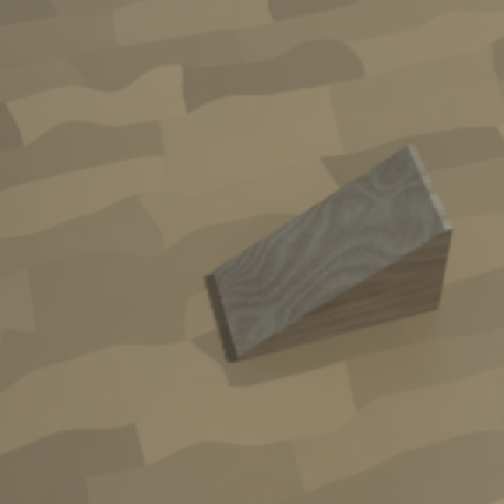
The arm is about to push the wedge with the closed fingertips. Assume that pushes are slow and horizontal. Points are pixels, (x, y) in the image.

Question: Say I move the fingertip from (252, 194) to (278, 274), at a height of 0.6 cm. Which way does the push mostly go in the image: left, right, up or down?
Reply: down

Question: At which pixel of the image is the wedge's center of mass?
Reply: (354, 259)

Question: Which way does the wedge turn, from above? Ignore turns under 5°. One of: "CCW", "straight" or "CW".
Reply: CCW
